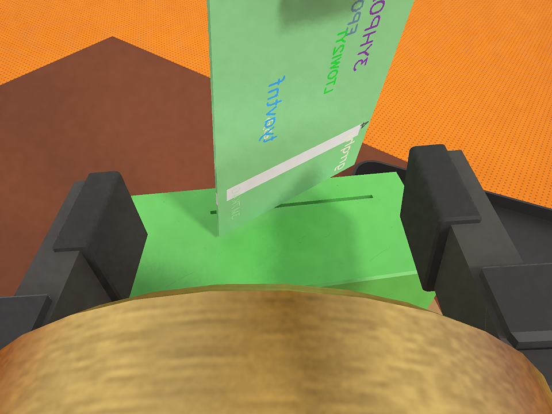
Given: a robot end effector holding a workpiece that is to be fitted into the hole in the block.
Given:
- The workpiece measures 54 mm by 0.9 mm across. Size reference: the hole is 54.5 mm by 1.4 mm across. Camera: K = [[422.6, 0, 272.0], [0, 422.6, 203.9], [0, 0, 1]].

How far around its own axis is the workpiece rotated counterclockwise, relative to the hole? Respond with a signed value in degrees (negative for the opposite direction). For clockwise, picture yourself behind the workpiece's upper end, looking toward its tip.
+25
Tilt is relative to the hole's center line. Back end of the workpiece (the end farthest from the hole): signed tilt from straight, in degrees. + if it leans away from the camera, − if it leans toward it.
-8°
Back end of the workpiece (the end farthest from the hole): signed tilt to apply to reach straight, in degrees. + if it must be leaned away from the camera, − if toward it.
8°
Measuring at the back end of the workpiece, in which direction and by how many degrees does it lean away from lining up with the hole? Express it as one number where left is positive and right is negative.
-2°
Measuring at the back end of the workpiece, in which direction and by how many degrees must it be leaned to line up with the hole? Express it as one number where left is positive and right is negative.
+2°
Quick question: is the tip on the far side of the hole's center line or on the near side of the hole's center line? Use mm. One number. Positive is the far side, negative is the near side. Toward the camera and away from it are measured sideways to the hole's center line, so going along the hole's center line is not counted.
-0.5
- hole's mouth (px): [294, 204]
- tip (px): [291, 197]
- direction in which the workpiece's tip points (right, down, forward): [-0.08, 0.58, 0.81]
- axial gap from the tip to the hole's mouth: 3.4 mm
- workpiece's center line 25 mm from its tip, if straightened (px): [299, 134]
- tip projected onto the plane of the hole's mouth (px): [290, 204]
